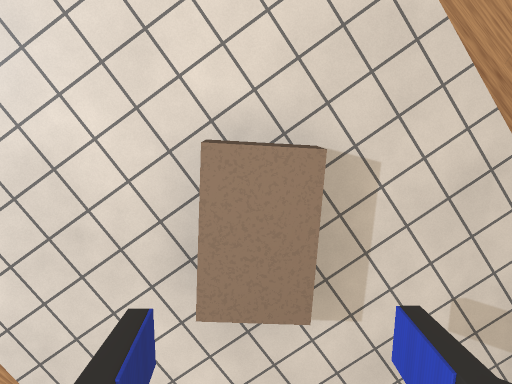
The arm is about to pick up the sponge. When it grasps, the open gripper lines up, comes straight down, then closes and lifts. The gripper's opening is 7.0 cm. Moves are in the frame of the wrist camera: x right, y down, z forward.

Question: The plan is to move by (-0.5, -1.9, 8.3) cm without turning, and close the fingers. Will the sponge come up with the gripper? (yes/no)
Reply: yes

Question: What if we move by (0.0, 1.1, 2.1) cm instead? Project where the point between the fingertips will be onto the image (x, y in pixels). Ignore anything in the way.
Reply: (272, 342)

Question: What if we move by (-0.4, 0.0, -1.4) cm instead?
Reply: (262, 356)

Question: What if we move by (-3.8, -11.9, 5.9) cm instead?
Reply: (184, 21)
